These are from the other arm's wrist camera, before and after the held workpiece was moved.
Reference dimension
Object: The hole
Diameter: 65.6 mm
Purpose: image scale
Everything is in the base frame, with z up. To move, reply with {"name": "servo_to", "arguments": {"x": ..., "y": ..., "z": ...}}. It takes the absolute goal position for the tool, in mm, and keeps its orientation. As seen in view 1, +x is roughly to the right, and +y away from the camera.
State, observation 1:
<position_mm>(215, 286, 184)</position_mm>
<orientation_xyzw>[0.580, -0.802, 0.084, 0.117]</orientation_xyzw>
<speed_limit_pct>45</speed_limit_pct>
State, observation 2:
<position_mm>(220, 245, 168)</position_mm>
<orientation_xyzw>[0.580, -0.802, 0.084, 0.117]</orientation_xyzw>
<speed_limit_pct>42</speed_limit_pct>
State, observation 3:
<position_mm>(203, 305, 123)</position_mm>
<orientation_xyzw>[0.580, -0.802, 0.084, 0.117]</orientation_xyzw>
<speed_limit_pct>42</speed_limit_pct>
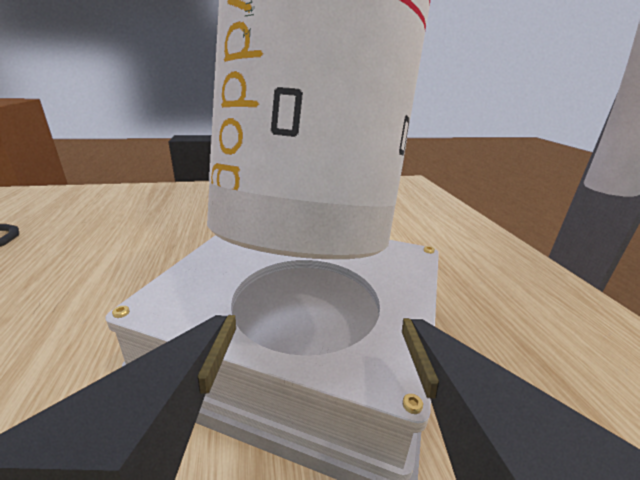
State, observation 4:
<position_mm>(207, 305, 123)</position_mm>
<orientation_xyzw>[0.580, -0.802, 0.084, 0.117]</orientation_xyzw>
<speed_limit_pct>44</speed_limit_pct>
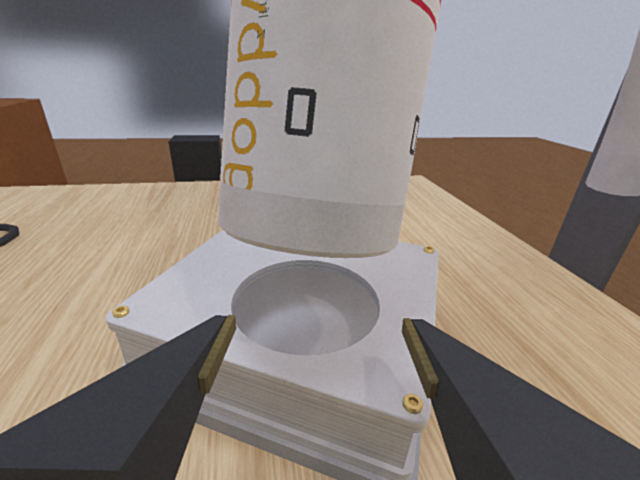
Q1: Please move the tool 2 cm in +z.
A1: {"name": "servo_to", "arguments": {"x": 207, "y": 305, "z": 143}}
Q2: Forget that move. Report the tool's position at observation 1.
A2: (215, 286, 184)
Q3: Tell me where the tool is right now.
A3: (207, 305, 123)
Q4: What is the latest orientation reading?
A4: [0.580, -0.802, 0.084, 0.117]
